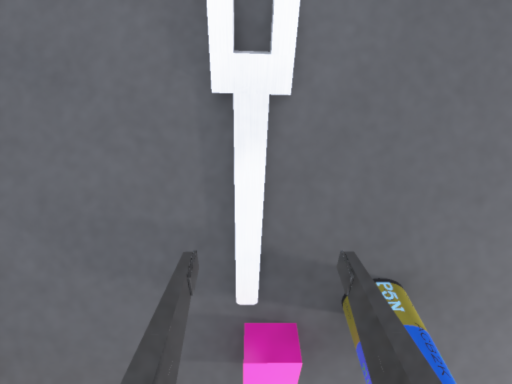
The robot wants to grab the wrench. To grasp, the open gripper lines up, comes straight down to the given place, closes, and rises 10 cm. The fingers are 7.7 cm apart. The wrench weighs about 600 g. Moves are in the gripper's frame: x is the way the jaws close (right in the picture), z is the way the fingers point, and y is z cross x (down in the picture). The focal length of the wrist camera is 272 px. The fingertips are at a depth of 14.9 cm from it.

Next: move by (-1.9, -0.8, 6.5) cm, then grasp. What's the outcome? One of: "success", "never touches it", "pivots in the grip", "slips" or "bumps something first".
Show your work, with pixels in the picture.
Open fingertips: (185, 183) and (290, 184)
Their height above the table: 1.0 cm
Way in: clear.
The fingers overlap it by 0.3 cm from their tips.
Width at the pads: 2.0 cm
Once gripped, the pads press on it head-on.
Weight: about 600 g
Center of mass: (249, 183), 0.2 cm horizontally from the middle of where it's gripped
The pads can hold that.
Answer: success

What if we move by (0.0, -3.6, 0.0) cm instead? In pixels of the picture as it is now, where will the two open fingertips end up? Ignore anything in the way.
(190, 205) and (351, 205)

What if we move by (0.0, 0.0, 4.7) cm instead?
(209, 207) and (320, 207)
